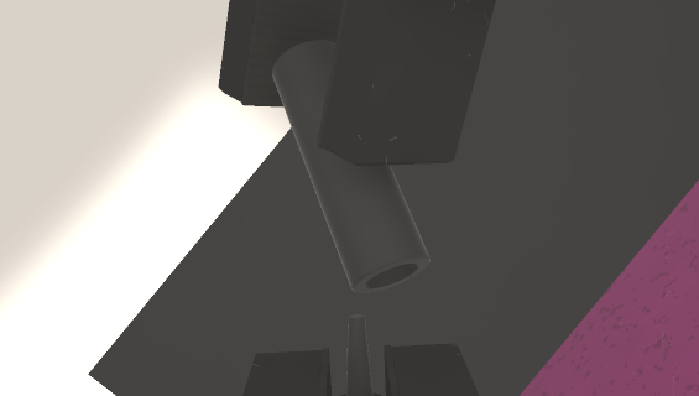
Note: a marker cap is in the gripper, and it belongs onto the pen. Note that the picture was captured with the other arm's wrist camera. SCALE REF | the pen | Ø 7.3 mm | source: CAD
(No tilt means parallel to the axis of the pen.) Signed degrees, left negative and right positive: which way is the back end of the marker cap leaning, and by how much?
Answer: -18°
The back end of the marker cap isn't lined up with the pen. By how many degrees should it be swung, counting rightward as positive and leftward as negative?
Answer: +18°
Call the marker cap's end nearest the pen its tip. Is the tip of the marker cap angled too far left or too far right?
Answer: Too far right
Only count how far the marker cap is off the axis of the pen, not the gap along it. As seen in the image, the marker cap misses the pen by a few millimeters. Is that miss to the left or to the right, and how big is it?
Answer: To the right, 5.1 mm
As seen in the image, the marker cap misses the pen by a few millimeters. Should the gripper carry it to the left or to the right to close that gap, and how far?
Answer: To the left, 5.1 mm
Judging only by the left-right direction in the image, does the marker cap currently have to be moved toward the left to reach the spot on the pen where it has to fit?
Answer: Yes
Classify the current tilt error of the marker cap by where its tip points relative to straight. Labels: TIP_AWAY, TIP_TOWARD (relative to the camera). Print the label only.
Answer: TIP_TOWARD
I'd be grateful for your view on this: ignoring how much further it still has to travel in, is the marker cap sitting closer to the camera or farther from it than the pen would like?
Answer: farther
